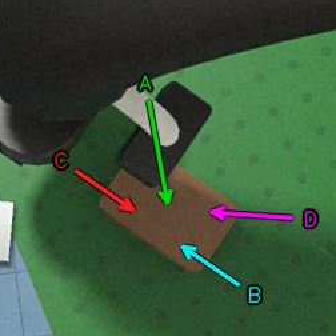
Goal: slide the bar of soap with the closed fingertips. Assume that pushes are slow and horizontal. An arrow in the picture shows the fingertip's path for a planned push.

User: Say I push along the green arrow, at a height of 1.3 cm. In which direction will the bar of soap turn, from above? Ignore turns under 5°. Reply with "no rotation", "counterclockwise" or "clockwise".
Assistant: counterclockwise
